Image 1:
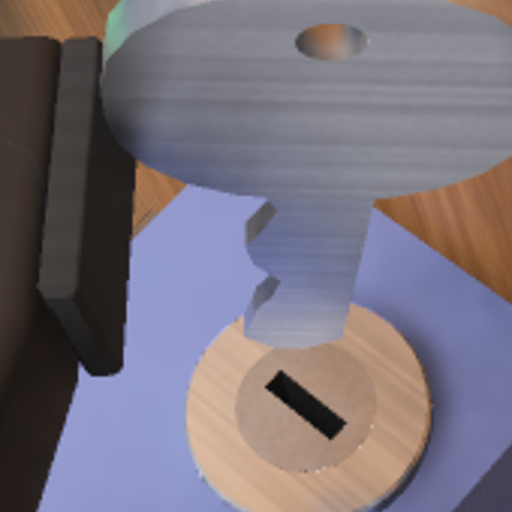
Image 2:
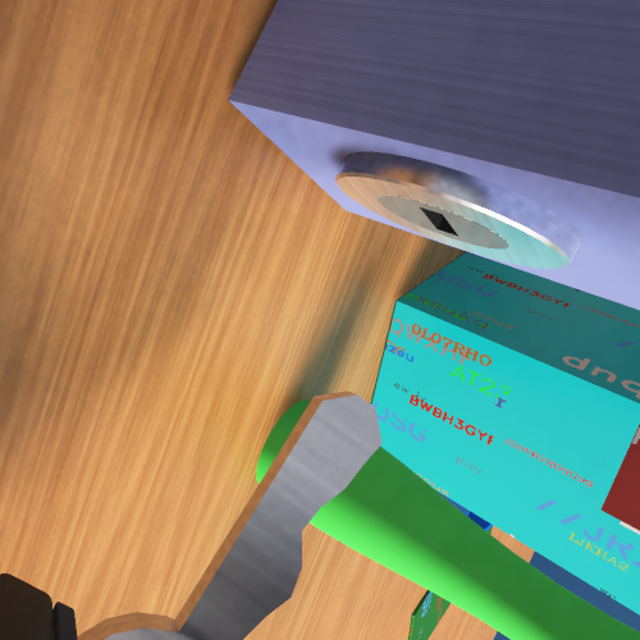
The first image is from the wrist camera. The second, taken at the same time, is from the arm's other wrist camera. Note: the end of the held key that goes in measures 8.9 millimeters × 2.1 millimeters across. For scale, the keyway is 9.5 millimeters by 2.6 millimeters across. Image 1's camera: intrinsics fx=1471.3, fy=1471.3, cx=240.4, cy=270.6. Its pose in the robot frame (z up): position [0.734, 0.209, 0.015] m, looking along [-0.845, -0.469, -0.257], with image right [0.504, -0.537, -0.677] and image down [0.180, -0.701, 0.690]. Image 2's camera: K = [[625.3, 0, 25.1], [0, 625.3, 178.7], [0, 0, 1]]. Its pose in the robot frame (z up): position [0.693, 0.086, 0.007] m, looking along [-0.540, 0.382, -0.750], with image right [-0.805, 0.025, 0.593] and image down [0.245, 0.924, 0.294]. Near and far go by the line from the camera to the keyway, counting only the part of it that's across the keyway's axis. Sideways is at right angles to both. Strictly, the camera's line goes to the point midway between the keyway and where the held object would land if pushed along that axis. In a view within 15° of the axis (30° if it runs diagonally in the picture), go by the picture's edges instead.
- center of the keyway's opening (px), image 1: (305, 404)
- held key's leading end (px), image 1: (289, 337)
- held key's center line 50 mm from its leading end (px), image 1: (326, 58)
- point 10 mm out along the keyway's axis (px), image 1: (295, 366)
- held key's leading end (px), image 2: (361, 399)
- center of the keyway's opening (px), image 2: (439, 221)
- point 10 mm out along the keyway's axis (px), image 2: (404, 292)
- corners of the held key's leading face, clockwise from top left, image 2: (347, 390), (357, 394), (375, 408), (365, 403)
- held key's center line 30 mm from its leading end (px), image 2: (226, 619)
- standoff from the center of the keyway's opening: 24.3 mm
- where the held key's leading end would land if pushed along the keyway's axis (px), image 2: (451, 219)
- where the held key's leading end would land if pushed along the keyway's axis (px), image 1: (315, 436)
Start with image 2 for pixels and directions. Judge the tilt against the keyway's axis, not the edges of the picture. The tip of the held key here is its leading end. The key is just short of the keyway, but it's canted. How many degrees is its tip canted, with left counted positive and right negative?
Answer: -4°
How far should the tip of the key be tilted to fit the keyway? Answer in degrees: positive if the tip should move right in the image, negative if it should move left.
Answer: -4°
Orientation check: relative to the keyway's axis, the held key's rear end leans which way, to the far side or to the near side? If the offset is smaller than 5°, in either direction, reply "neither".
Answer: near side
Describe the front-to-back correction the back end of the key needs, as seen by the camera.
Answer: Leaning away from the camera
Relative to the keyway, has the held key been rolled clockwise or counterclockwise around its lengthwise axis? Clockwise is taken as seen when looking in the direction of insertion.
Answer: counterclockwise
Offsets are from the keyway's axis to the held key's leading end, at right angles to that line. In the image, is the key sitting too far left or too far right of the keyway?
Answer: Right
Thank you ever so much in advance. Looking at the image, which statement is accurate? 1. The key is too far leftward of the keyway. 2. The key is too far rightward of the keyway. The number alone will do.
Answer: 2
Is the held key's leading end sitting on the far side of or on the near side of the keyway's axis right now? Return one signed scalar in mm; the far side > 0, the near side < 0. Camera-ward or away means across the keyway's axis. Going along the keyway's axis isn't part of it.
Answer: -3.6
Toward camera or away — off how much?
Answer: 3.6 mm toward the camera.
